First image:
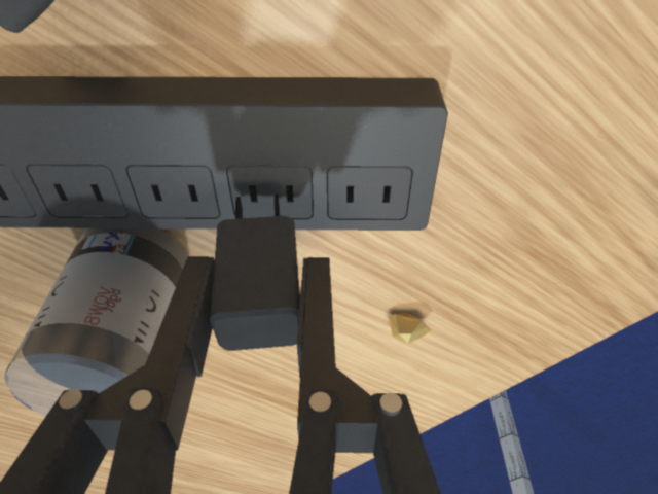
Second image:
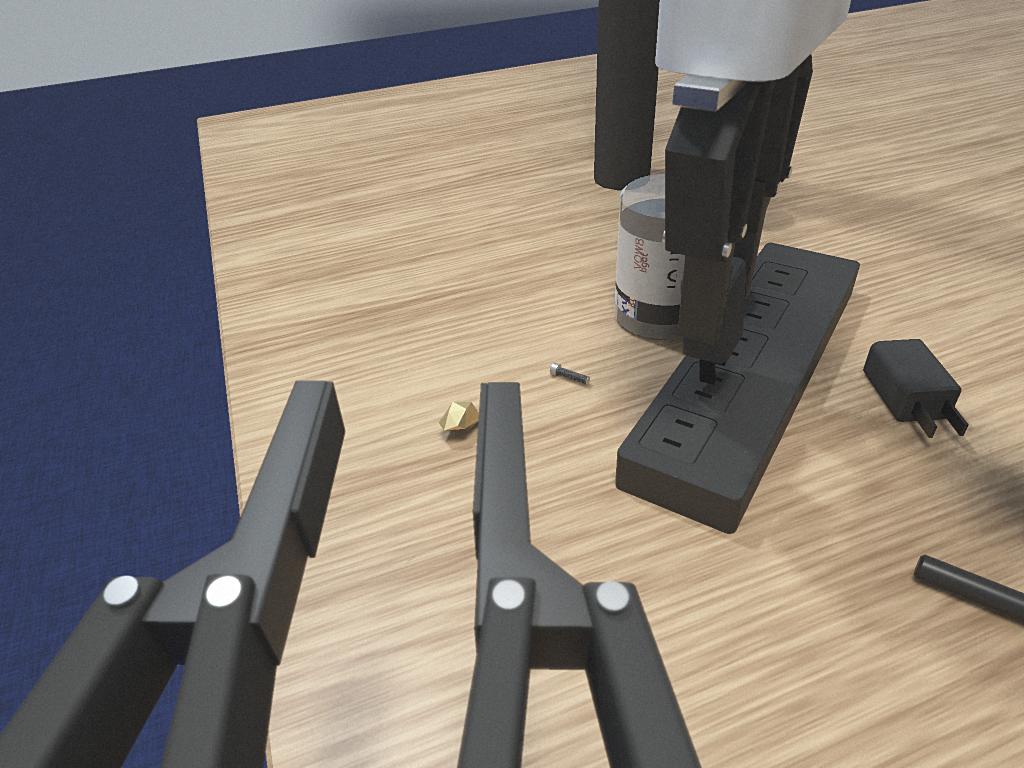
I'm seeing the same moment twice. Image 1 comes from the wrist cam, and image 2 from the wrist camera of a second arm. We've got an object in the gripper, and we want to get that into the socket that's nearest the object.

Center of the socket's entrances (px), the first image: (271, 193)
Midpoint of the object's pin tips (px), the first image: (258, 201)
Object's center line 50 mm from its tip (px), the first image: (258, 325)
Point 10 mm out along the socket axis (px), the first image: (268, 212)
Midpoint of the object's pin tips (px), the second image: (712, 373)
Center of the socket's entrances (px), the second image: (708, 386)
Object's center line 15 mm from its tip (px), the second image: (712, 346)
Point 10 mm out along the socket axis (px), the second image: (711, 367)
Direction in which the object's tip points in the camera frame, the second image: [0.18, 0.73, 0.65]
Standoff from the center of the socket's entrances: 4 mm
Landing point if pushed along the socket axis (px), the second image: (711, 380)
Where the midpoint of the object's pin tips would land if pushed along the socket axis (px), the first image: (259, 194)
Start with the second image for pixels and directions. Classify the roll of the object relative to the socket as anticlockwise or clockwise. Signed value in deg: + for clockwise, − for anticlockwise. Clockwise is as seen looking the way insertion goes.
0
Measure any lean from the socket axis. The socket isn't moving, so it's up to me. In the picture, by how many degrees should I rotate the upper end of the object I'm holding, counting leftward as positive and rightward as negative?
-7°
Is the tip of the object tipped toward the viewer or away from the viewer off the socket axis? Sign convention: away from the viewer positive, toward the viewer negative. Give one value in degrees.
5
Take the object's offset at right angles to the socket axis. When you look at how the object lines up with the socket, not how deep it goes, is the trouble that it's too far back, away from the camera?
Yes
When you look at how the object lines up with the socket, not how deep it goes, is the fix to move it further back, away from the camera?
No
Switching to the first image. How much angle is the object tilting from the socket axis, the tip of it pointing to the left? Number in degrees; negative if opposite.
7
